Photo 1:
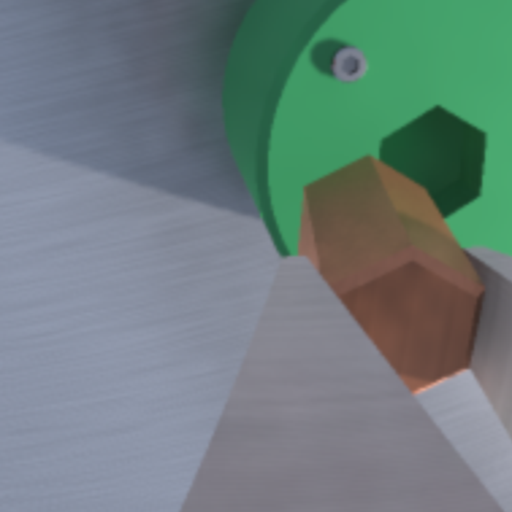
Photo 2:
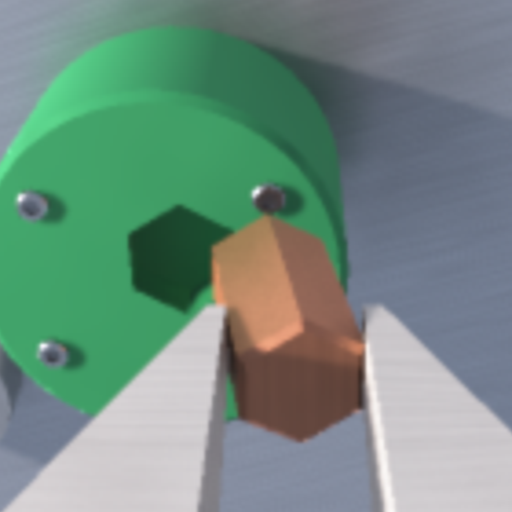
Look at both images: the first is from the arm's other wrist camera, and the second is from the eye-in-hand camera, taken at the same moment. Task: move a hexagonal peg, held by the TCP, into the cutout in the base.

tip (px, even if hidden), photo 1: x=360, y=217
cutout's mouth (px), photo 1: x=432, y=169
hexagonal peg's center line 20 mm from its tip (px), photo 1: x=383, y=282
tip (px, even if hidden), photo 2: x=267, y=268
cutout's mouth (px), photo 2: x=182, y=260
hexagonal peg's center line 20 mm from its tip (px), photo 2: x=287, y=337
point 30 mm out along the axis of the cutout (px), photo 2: x=163, y=362
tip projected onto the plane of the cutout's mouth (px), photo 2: x=268, y=240
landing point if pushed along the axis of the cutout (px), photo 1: x=342, y=194
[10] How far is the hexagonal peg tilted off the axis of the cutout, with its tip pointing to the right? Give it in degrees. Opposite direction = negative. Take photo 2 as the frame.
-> -9
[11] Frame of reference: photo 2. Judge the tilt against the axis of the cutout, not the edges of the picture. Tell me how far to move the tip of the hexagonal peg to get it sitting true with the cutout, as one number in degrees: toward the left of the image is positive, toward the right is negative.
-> -9°
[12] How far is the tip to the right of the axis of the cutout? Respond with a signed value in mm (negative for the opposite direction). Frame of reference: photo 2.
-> 12.6
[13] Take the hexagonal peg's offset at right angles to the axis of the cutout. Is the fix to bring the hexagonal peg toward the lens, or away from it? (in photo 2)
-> Away from the lens, 5.1 mm.
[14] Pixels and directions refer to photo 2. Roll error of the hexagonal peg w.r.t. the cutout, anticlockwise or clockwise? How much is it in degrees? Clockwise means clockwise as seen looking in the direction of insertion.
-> clockwise, 1°
